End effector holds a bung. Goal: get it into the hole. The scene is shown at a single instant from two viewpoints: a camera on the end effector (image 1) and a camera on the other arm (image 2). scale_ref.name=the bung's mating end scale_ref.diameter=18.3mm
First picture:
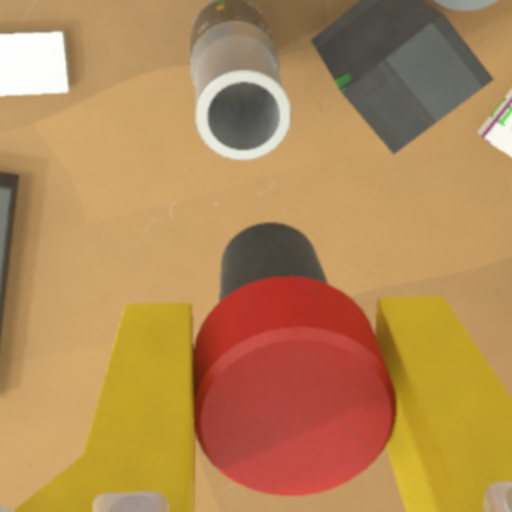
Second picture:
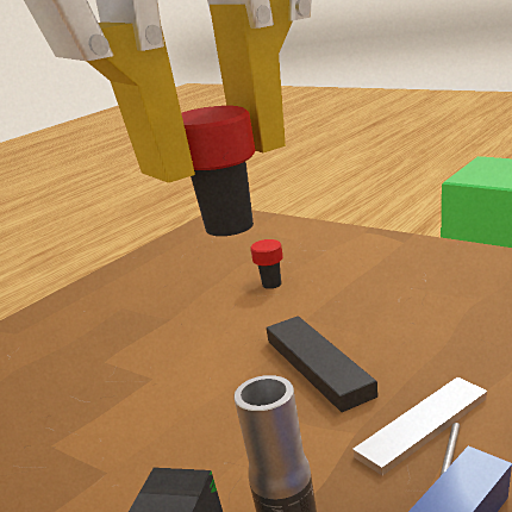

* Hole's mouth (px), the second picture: (263,391)
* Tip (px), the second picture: (229,226)
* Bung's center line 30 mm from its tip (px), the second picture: (211,133)
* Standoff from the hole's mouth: 69.5 mm
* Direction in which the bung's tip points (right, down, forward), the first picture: [-0.02, -0.29, 0.96]
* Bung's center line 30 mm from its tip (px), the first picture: (290,389)
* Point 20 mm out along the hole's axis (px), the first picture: (248,146)
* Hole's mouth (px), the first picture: (243,116)
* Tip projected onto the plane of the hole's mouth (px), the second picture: (261,390)
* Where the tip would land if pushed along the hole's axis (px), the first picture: (243,120)
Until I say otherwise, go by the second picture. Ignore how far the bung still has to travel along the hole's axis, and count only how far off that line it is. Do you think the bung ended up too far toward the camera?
No
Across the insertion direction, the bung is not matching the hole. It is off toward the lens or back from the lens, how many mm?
Back from the lens, 0.9 mm.
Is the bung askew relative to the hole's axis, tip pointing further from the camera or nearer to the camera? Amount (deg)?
0 degrees
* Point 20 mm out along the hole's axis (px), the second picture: (255,350)
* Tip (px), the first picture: (269,265)
